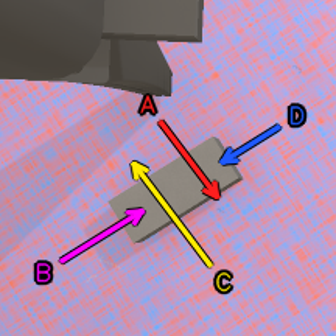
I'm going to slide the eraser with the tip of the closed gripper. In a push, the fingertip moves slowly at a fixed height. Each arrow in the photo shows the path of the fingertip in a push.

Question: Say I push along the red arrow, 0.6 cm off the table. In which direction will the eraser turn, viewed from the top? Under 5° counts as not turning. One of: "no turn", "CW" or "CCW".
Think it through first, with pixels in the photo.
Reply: The push goes from [161, 122] to [217, 196].
In the photo, it goes mostly down.
The center of mass is at [176, 190].
The push's line passes right of the center of mass.
Pushing down, right of the center of mass, turns it clockwise.
Answer: CW
